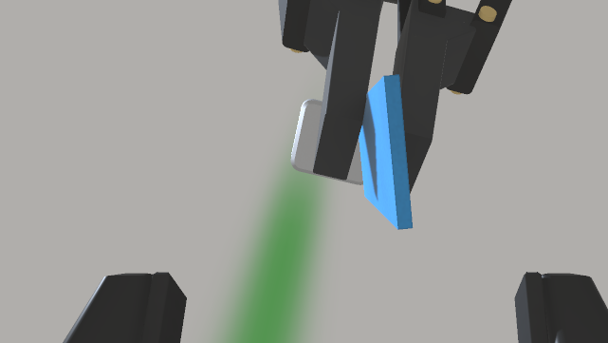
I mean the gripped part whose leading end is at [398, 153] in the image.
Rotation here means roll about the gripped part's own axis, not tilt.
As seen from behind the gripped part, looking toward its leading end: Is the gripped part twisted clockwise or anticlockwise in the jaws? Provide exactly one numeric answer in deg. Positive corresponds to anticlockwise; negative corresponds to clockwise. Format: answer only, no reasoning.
-18.7
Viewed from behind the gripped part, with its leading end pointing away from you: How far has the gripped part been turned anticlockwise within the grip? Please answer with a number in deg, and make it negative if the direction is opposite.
-18.7
